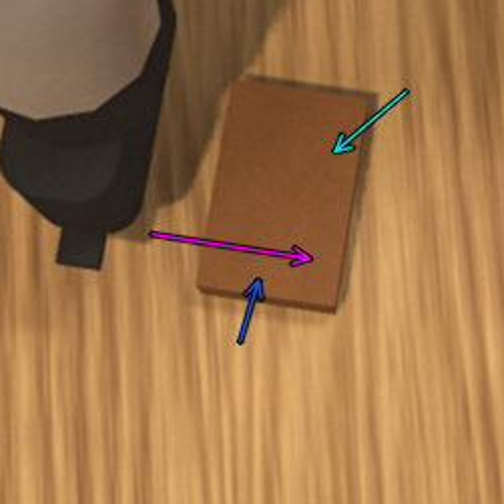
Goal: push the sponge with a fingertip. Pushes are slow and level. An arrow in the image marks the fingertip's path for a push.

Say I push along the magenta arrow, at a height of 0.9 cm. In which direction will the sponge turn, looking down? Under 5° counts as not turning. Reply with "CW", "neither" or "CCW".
CCW
